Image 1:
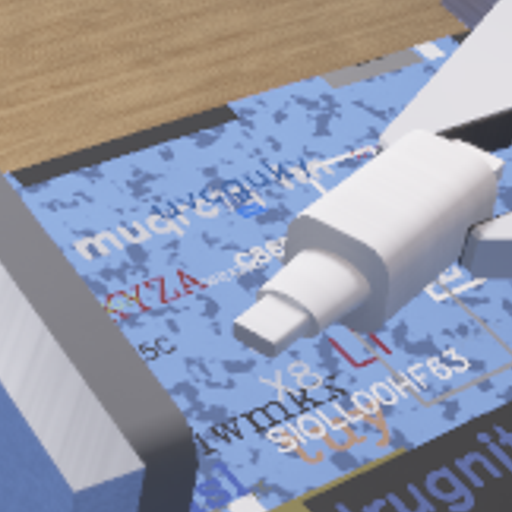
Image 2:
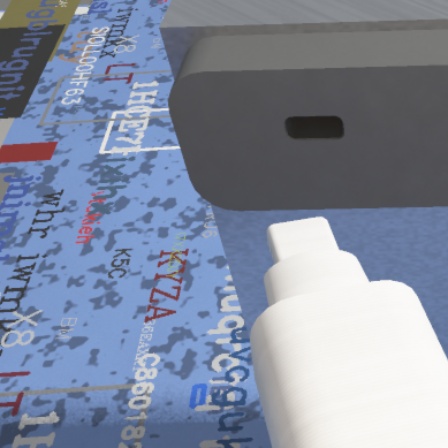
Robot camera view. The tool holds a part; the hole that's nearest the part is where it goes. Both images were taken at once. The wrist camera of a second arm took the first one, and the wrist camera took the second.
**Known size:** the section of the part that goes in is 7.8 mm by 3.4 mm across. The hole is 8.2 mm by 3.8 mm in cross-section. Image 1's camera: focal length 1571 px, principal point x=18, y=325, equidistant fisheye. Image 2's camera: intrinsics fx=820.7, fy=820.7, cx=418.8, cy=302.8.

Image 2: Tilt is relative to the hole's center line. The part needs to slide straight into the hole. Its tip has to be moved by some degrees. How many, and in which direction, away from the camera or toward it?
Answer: 6 degrees, toward the camera.
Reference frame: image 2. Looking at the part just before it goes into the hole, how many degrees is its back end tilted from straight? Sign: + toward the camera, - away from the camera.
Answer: +6°
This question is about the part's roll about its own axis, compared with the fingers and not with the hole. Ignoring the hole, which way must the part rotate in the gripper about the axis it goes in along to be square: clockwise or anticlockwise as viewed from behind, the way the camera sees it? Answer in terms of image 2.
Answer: anticlockwise
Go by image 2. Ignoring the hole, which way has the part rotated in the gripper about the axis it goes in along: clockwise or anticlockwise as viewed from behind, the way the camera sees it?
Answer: clockwise
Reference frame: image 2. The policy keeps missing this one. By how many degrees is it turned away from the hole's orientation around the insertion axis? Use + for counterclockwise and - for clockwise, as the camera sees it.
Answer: -6°
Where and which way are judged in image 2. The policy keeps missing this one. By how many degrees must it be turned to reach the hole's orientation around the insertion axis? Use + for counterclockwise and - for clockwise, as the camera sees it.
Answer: 6°
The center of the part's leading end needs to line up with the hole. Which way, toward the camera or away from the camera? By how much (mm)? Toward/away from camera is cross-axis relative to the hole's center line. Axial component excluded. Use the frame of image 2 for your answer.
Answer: 0.0 mm
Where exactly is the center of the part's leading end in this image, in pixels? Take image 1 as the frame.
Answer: x=253, y=340
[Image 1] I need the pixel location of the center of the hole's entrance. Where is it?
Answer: x=116, y=385
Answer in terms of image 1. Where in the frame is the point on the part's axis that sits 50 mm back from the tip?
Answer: x=439, y=189
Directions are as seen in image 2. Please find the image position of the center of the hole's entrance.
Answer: x=314, y=128
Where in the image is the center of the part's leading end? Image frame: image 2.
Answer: x=296, y=230
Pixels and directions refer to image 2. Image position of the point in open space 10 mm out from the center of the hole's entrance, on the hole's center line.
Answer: x=307, y=171
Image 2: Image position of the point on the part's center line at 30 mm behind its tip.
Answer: x=361, y=411
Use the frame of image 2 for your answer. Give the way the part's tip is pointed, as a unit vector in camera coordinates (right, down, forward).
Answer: [-0.32, -0.68, 0.66]
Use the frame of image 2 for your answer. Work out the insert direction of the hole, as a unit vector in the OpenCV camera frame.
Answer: [0.01, -0.73, 0.68]
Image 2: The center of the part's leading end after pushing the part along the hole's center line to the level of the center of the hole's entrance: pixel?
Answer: x=314, y=128
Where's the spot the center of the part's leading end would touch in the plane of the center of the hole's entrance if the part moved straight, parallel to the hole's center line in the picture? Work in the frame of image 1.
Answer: x=116, y=386
